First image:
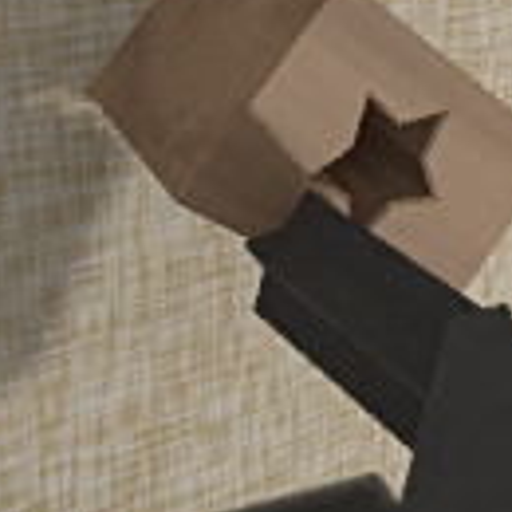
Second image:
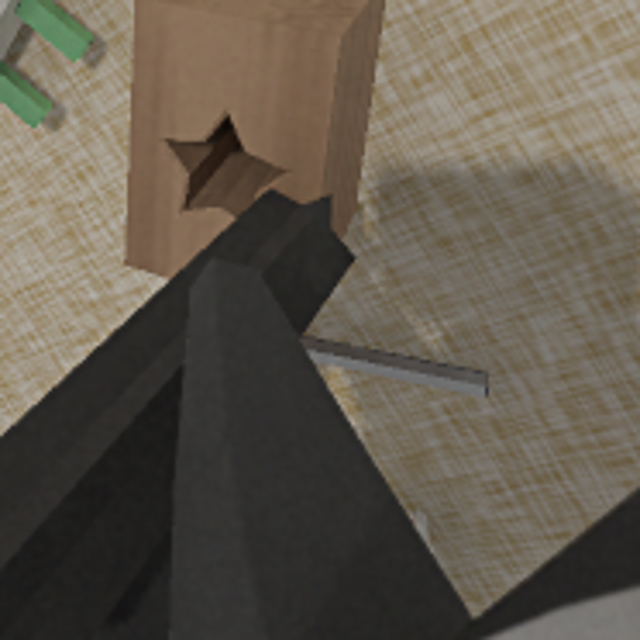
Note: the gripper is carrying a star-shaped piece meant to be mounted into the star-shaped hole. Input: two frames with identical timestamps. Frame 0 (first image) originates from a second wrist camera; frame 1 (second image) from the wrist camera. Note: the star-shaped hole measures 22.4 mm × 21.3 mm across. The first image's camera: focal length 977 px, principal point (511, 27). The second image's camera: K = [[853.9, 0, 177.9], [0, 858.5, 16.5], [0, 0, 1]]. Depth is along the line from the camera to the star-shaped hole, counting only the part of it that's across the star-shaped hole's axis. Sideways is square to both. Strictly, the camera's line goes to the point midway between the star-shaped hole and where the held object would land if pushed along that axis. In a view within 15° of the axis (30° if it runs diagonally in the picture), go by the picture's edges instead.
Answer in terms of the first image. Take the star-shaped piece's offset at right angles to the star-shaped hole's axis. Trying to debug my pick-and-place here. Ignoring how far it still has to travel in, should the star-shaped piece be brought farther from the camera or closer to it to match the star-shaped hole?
Farther

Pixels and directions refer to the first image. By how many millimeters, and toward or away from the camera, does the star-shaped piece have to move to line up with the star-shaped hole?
2.8 mm away from the camera.

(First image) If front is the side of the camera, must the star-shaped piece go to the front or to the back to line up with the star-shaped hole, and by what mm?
To the back, 2.8 mm.

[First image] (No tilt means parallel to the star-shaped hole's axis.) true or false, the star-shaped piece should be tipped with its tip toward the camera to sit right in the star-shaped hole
false

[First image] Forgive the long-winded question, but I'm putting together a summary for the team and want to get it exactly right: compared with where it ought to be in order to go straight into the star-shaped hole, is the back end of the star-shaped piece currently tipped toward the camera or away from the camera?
Away

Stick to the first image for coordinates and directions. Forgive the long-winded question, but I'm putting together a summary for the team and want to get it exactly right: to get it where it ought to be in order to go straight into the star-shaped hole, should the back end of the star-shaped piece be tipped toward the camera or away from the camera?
Toward

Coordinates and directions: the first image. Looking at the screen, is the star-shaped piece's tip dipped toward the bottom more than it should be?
Yes

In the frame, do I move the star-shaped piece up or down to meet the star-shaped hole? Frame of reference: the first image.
up

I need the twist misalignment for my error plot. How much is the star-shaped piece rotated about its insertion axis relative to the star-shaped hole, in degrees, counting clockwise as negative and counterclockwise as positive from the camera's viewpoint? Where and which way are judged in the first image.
-24°

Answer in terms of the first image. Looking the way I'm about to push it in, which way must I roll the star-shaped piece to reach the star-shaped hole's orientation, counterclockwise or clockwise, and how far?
Counterclockwise, 24°.

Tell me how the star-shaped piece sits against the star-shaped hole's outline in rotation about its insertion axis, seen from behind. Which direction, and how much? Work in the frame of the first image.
Clockwise, 24 degrees
